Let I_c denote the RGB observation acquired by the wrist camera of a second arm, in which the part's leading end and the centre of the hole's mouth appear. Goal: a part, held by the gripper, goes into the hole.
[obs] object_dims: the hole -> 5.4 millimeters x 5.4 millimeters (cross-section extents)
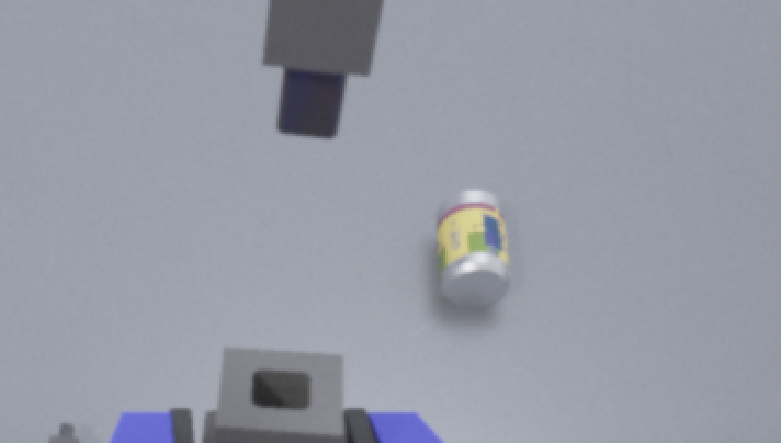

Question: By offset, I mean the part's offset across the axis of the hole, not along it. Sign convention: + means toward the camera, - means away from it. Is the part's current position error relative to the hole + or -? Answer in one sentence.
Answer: The error is -.

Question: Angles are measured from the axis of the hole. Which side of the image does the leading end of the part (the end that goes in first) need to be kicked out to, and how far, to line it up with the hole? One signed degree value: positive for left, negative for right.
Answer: -2.2°

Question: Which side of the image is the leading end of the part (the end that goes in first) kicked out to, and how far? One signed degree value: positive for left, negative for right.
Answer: 2.2°
